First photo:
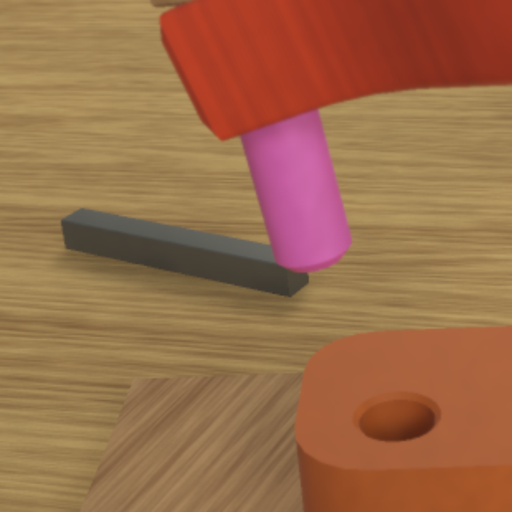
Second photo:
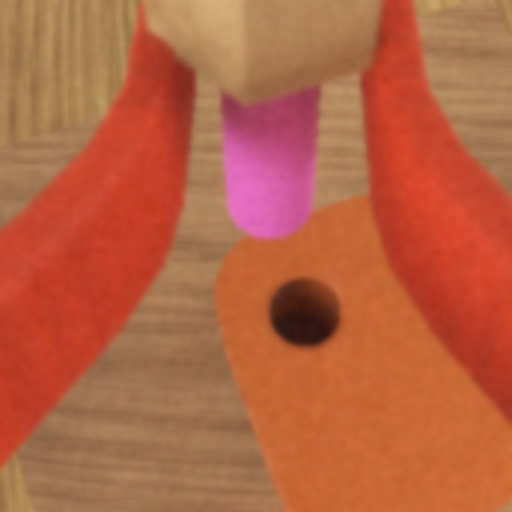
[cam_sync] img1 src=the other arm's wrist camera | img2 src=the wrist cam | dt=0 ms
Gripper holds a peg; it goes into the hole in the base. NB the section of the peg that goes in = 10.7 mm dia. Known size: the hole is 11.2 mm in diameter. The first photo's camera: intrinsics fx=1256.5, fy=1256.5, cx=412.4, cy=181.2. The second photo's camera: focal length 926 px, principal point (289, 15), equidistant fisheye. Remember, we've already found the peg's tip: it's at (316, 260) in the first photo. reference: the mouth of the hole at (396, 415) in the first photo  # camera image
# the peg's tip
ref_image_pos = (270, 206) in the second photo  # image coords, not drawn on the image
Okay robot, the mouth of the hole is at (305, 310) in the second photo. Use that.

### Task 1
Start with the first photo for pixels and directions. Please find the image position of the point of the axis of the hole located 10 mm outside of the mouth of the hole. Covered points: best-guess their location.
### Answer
(392, 356)
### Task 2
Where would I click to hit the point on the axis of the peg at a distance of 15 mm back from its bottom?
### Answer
(288, 157)
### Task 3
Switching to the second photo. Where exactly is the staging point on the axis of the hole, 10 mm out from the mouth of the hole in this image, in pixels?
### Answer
(308, 295)
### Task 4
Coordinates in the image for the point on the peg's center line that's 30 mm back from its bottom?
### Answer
(270, 64)
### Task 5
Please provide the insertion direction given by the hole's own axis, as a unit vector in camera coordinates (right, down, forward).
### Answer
[-0.03, 0.51, 0.86]
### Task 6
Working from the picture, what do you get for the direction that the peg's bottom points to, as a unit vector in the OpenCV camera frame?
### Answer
[-0.02, 0.65, 0.76]
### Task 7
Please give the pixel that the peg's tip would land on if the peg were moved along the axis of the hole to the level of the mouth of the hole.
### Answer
(268, 262)
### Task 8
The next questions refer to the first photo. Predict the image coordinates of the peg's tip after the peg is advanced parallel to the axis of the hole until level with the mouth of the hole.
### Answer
(332, 428)
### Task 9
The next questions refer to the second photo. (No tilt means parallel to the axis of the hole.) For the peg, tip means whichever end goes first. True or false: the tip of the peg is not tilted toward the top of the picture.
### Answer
True
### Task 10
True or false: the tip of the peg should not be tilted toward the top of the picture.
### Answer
False
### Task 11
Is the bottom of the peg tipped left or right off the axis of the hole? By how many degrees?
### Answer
Right, 1°
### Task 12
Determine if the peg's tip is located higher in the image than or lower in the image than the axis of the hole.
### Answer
Higher
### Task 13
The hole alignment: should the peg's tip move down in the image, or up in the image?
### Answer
Down
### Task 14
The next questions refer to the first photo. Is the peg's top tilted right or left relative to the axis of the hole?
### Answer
Left
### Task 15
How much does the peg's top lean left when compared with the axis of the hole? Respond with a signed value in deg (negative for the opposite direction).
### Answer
9
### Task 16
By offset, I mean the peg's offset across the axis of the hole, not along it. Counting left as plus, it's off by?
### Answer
9 mm
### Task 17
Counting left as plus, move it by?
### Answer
-9 mm
